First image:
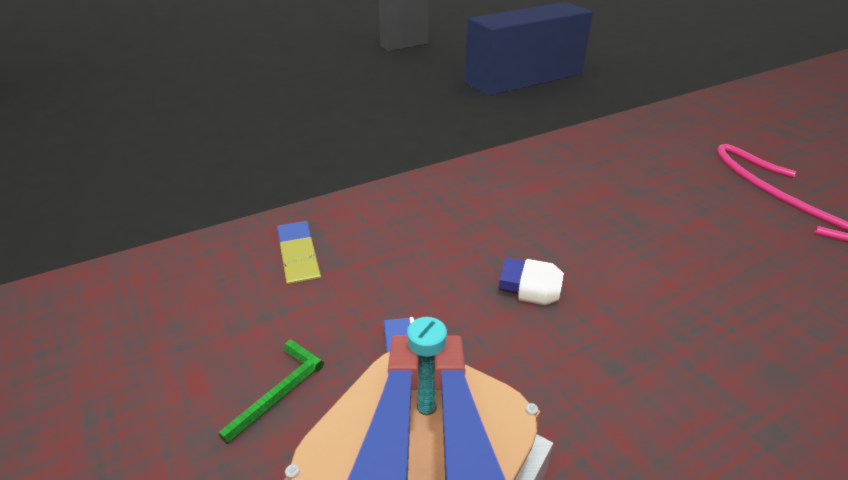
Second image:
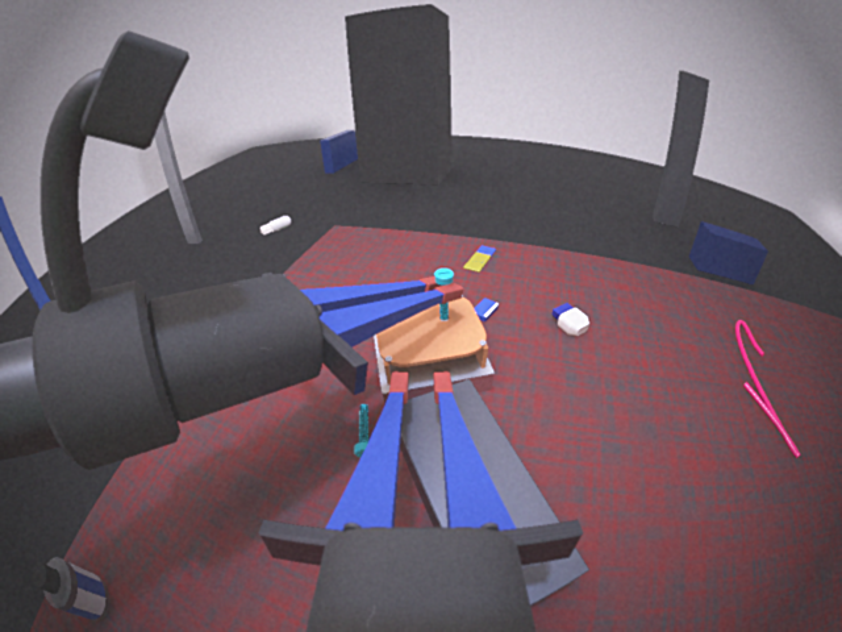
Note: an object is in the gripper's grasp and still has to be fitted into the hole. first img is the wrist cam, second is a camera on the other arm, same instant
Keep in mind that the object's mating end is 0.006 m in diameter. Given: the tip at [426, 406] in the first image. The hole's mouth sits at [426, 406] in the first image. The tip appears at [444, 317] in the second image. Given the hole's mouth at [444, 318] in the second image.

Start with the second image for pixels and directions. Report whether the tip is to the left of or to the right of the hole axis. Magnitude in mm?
0 mm

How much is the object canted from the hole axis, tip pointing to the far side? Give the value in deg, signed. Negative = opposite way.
0
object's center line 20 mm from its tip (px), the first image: [426, 365]
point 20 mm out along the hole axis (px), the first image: [427, 365]
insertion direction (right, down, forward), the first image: [0.00, 0.80, 0.60]
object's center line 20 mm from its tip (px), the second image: [444, 293]
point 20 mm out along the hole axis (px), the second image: [444, 293]
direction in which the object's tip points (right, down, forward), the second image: [0.04, 0.77, 0.64]
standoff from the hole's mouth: 0 mm
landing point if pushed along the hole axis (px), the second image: [444, 317]
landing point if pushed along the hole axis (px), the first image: [426, 406]
